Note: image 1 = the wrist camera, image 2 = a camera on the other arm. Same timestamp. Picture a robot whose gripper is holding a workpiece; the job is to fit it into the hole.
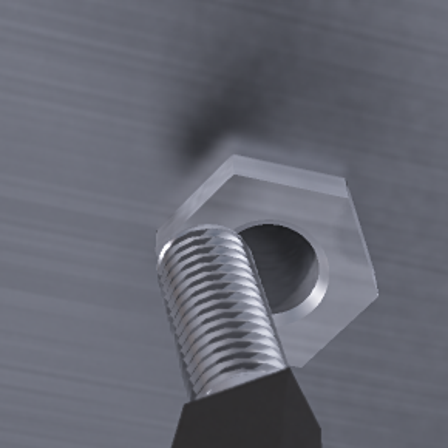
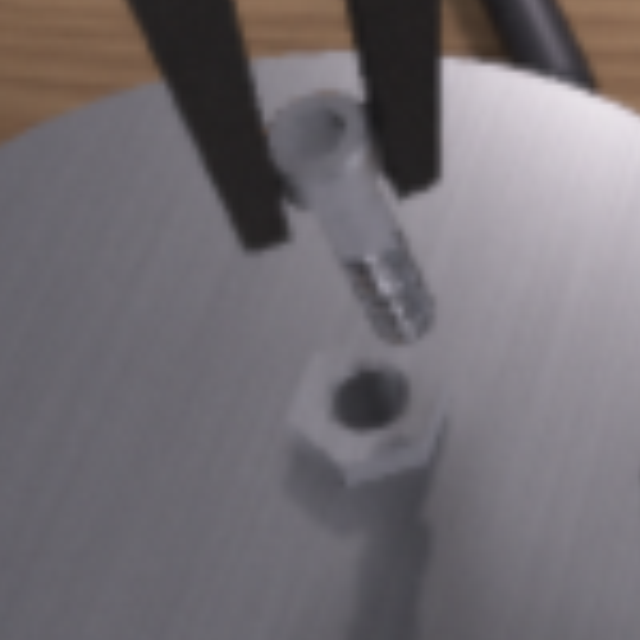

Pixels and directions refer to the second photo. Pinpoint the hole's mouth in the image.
(366, 396)
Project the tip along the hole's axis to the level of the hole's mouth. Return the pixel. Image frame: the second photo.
(412, 357)
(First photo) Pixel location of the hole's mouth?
(268, 274)
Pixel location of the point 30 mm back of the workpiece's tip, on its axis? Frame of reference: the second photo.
(339, 183)
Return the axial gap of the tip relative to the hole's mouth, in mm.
7.8 mm
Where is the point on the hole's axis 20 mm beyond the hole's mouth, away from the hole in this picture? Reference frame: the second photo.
(344, 289)
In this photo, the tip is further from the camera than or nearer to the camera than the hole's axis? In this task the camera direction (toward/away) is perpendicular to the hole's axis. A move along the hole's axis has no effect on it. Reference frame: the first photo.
Nearer
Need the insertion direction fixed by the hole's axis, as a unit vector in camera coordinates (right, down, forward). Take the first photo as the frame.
[-0.11, -0.55, 0.83]
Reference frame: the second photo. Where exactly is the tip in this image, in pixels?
(405, 317)
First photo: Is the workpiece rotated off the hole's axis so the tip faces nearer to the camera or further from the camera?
Nearer
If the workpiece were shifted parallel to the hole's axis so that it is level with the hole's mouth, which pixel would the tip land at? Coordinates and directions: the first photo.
(203, 220)
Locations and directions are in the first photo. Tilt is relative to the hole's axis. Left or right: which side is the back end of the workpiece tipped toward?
Right
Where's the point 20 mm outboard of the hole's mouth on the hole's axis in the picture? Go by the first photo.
(276, 395)
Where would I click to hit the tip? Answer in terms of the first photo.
(203, 262)
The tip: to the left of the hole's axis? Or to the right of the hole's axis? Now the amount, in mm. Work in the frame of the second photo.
Right, 6.3 mm
